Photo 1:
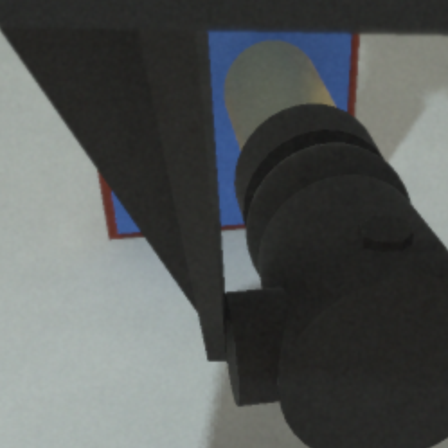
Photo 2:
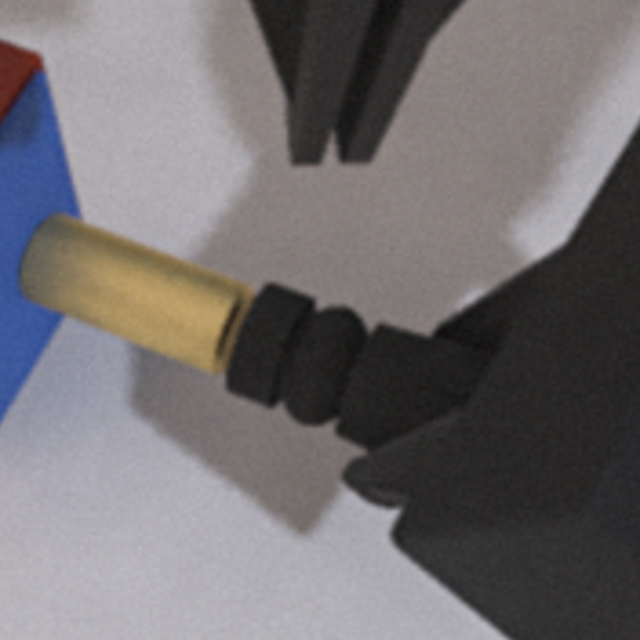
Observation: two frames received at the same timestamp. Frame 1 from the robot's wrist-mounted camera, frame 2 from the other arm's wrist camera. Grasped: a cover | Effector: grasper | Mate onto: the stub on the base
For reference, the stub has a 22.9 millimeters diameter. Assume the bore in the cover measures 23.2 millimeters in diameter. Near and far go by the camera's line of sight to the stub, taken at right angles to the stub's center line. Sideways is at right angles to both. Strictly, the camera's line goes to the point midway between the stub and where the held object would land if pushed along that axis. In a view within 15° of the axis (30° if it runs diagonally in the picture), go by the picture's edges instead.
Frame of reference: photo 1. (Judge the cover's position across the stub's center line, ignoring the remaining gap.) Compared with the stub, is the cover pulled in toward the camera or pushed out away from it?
Pulled in
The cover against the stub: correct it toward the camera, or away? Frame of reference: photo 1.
away
